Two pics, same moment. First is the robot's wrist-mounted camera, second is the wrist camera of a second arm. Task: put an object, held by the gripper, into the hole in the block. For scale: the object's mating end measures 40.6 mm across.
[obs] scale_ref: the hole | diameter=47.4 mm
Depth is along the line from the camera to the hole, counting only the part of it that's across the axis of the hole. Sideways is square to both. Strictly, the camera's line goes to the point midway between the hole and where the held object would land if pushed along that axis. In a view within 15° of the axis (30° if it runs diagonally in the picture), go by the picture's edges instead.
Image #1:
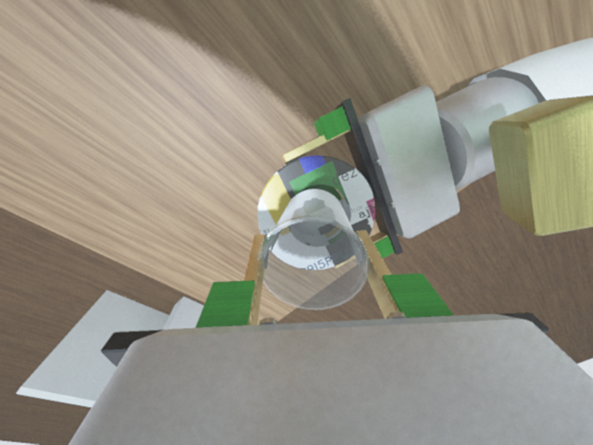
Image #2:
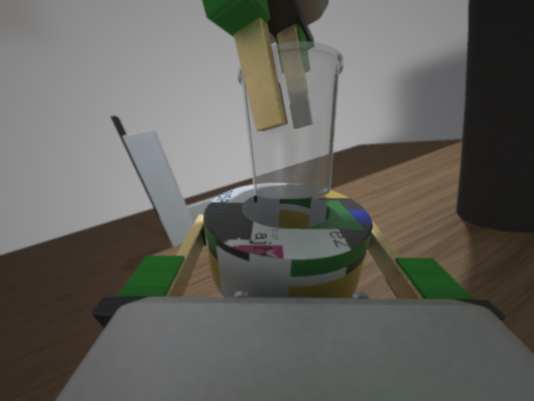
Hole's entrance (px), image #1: [319, 217]
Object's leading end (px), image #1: [314, 217]
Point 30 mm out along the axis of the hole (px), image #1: [326, 230]
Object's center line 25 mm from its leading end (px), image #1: [313, 234]
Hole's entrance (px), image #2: [284, 206]
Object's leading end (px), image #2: [291, 191]
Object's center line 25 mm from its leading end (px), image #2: [290, 143]
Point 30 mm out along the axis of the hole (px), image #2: [287, 149]
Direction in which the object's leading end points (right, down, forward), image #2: [0.05, 0.98, 0.21]
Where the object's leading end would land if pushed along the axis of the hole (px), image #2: [290, 203]
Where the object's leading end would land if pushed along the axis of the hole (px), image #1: [313, 214]

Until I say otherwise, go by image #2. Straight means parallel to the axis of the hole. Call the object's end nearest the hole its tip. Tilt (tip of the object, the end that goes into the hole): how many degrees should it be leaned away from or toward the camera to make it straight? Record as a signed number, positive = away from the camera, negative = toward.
9.5°

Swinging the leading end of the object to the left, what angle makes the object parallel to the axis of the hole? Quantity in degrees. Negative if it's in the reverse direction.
+4.5

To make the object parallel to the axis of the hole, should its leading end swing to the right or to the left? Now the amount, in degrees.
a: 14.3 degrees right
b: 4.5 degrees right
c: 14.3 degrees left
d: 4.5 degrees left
d

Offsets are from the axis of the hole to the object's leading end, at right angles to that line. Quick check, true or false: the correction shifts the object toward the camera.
True

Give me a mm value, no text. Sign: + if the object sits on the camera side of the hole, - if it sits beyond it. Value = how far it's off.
-4
